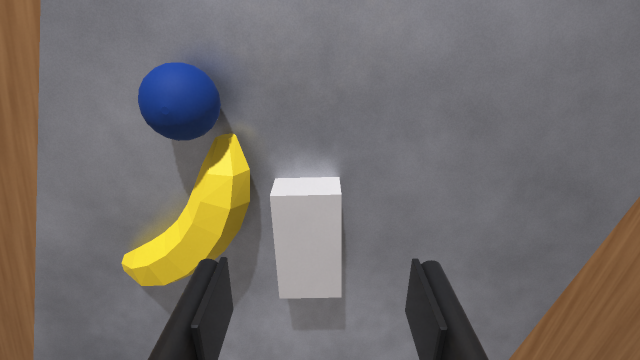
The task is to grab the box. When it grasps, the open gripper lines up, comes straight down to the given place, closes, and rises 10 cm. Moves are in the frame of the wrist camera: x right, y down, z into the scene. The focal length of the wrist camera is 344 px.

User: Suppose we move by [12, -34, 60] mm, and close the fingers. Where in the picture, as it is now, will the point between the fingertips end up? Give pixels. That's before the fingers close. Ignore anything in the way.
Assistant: [342, 186]

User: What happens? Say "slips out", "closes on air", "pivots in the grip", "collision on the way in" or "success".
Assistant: collision on the way in

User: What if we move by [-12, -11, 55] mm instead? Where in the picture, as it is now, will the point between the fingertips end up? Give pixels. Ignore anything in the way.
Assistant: [296, 230]

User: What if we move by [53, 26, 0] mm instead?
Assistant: [469, 358]

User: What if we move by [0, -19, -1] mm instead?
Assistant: [319, 231]

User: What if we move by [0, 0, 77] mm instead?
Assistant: [319, 244]

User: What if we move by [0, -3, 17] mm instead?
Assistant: [319, 263]

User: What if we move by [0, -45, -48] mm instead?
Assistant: [319, 145]
